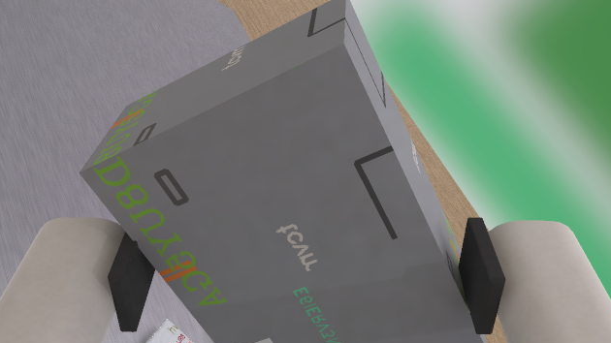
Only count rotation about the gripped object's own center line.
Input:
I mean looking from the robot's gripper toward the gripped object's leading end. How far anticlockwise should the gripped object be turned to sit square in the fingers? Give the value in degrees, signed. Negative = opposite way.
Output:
-27
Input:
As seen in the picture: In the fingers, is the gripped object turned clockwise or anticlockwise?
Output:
anticlockwise
